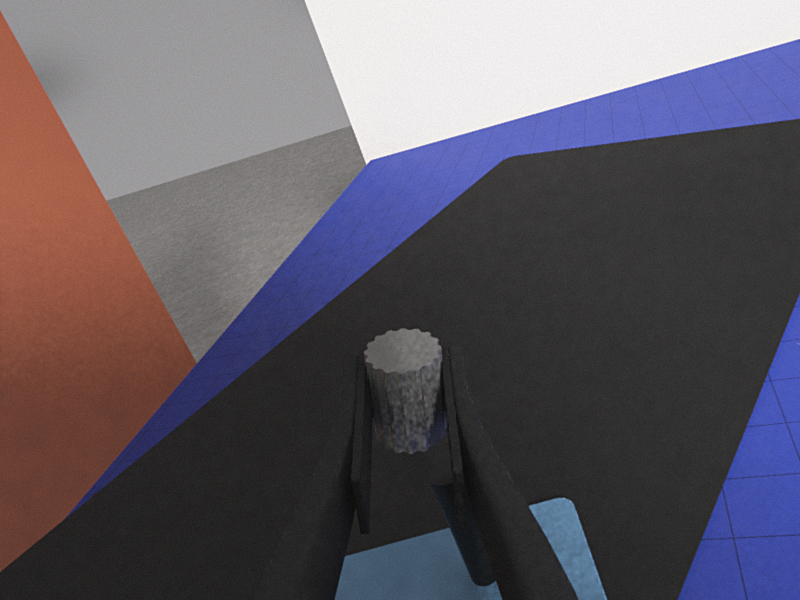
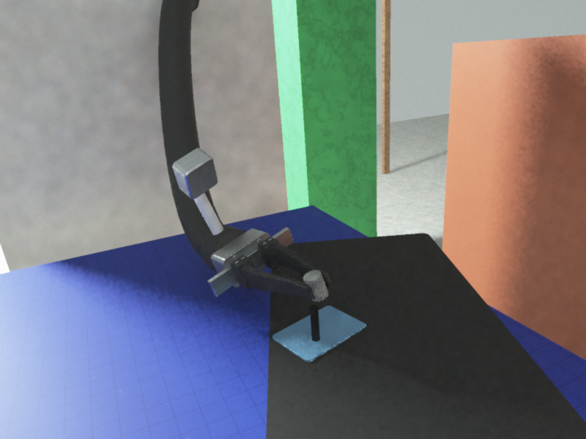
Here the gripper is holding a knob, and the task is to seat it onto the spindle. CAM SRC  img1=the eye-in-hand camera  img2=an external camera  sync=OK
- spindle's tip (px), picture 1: (444, 473)
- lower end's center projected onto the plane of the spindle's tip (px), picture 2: (320, 307)
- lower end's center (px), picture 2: (319, 295)
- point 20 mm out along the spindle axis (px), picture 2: (312, 288)
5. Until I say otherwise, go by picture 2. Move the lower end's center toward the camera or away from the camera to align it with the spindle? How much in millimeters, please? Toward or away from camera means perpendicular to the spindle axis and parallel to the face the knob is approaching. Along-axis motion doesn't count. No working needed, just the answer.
0.4 mm away
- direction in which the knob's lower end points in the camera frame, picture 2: [0.31, 0.85, 0.42]
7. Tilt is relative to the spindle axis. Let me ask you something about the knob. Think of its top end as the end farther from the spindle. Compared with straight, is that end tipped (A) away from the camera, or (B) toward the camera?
B
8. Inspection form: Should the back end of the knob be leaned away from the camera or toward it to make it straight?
The back end should be leaned 5.0° away from the camera.
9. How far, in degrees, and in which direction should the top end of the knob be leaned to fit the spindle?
14.2° to the right
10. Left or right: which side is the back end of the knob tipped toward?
Left
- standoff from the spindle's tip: 12.4 mm
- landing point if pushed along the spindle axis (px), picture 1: (427, 466)
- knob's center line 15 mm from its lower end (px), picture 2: (314, 282)
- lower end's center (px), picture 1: (411, 428)
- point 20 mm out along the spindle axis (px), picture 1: (418, 408)
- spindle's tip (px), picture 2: (313, 307)
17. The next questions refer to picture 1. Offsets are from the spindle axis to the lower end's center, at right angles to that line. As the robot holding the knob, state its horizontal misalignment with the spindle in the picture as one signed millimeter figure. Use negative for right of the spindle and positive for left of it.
+3.3 mm
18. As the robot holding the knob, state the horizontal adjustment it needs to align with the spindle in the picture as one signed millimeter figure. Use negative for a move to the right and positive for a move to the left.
-3.3 mm
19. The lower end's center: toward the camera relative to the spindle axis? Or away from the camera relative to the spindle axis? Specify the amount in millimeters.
4.9 mm away
